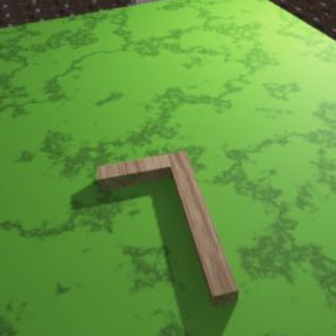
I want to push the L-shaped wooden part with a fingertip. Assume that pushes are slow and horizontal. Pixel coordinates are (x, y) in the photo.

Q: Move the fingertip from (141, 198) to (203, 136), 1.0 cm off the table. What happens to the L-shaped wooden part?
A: It slides, and turns clockwise by about 25° (seen from above).
